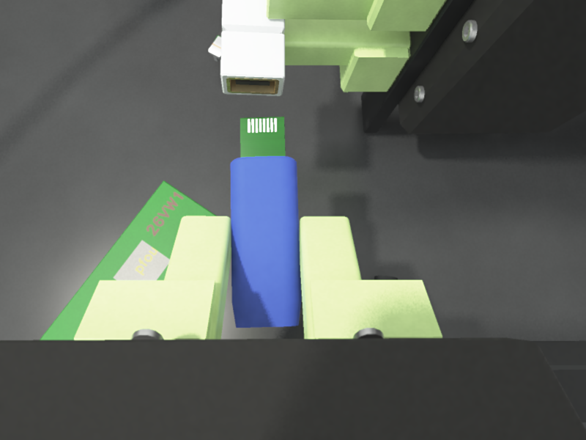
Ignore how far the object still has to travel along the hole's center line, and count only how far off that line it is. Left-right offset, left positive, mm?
-3 mm
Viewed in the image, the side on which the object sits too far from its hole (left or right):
Right
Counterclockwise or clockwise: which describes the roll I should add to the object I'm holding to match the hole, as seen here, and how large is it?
Clockwise, 5.0°.
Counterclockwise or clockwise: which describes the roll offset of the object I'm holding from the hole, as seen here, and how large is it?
Counterclockwise, 5.0°.
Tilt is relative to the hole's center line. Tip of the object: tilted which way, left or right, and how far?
1.7° to the left
